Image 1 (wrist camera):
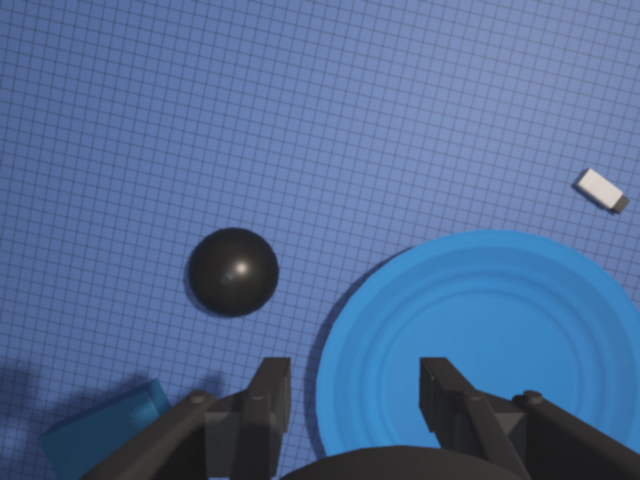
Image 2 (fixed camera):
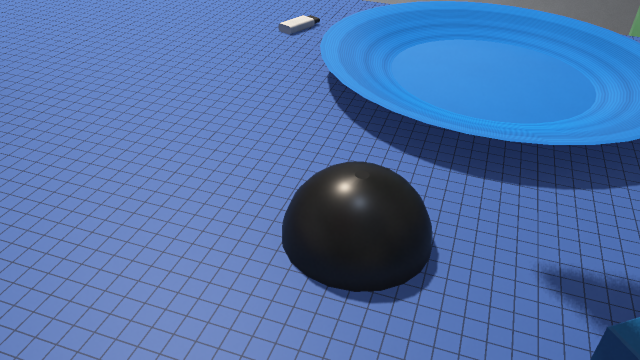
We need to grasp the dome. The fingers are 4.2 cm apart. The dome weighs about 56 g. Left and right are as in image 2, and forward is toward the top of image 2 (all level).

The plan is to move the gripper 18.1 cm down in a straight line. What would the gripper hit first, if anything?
Nothing
